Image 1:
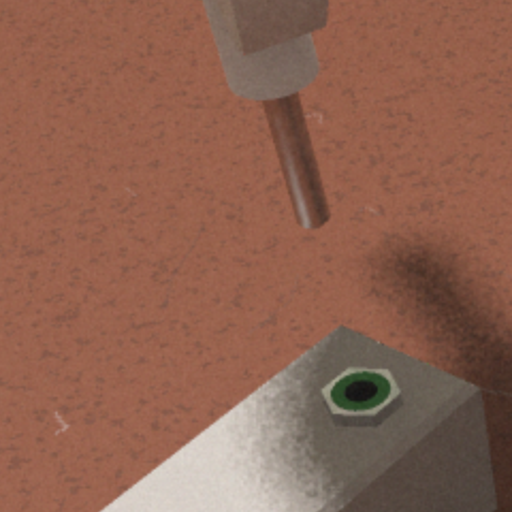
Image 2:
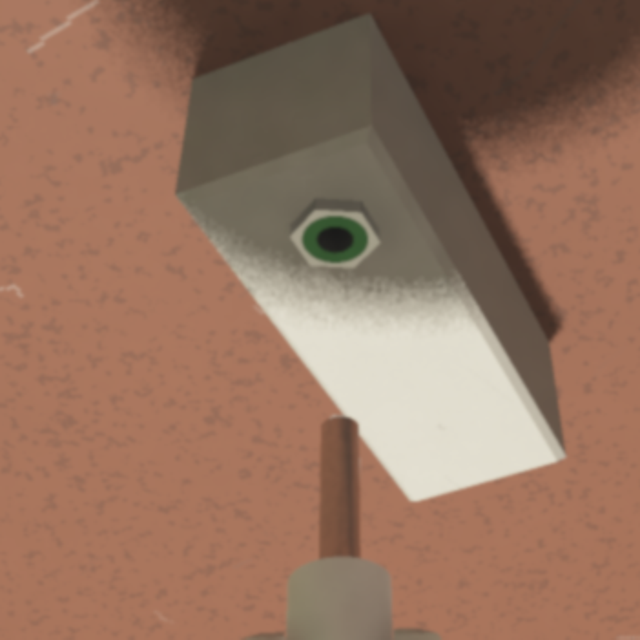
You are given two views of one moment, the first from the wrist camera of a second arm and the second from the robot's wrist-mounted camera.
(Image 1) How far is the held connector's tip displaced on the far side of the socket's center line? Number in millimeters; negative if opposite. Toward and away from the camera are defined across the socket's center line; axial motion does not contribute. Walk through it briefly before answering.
Image 1: tip at x=314, y=221, socket at x=360, y=391
Image 2: tip at x=340, y=422, socket at x=335, y=239
Let g be the gap along the axis, d the offset away from image 1's camera, and s the offset to the right in image 1
s ≈ -1.0 mm
In image 1 it looks 19.6 mm out along the axis: 0.79 g + 0.62 d = 19.6
In image 2 it looks 0.8 mm across the axis (right is positive): -0.97 d + 0.24 s = 0.8
Solving: g = 25.7 mm, d = -1.1 mm
Answer: -1.1

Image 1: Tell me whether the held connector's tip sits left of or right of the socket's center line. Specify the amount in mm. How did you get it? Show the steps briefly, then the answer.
Tip at x=314, y=221, socket at x=360, y=391
Gap along the axis ≈ 25.8 mm
Pushed straight in, it lands at x=354, y=397
Its miss has a component of 7.5 px left
Scale that way ≈ 7.78 px/mm
Offset = 7.5 / 7.78 = 1.0 mm
Answer: Left, 1.0 mm

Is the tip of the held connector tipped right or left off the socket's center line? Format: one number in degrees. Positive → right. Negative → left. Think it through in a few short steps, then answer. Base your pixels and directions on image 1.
Tip at x=314, y=221
20 mm back along its center line: x=268, y=56
If it were straight, that would be at x=276, y=53
The difference has a component of 8.4 px left
At about 9.67 px/mm, that's 8.4 / 9.67 = 0.9 mm
Its rear end leans asin(0.9 / 20) = 3° that way, so its tip points right
Answer: 3

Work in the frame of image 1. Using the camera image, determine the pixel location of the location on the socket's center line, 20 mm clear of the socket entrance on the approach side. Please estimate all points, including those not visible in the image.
x=331, y=258

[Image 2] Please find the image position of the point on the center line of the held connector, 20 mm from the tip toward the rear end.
x=339, y=602

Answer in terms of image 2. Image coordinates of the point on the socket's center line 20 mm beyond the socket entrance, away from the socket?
x=333, y=371

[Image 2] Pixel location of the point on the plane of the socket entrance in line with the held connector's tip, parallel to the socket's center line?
x=341, y=246

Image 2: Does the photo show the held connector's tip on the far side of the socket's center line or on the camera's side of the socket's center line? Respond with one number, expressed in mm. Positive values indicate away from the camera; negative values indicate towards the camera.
1.2
